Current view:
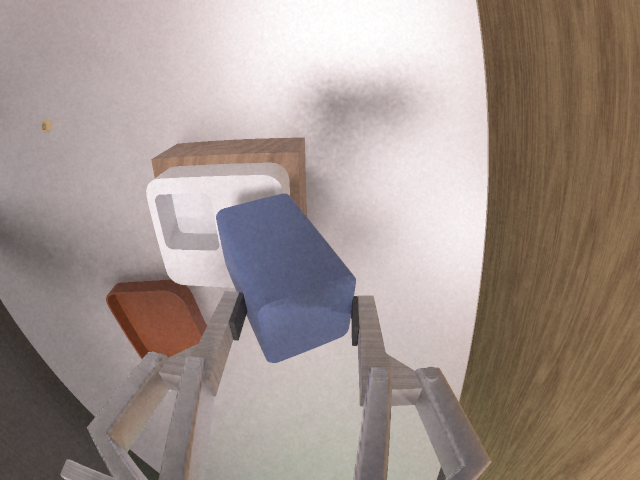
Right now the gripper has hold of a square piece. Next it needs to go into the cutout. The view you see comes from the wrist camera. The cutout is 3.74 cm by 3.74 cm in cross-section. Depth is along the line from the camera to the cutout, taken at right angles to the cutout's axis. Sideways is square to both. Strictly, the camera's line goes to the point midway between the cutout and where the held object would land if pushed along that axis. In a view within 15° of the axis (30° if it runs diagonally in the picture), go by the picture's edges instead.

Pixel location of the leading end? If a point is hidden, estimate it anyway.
[256, 231]
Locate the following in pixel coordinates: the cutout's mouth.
[186, 223]
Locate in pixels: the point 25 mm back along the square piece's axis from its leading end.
[274, 263]
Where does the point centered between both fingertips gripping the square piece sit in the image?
[298, 303]
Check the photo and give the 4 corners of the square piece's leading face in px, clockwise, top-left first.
[216, 210], [287, 193], [289, 248], [228, 266]
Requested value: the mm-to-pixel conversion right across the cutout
1.7
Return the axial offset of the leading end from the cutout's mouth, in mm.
22.6
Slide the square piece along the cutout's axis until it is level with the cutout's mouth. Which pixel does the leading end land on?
[265, 211]
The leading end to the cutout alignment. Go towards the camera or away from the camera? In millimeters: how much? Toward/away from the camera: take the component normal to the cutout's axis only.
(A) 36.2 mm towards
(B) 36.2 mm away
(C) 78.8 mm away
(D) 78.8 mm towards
B
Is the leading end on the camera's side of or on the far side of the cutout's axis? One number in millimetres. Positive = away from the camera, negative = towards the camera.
-36.2
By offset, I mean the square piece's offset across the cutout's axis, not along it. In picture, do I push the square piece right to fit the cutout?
No
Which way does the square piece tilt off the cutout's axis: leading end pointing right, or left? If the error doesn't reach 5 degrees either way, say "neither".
left
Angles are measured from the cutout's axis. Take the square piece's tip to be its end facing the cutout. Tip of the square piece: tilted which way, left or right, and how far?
29° to the left
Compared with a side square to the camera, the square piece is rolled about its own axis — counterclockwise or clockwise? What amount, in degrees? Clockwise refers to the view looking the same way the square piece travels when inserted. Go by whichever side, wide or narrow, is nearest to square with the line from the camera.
18 degrees clockwise
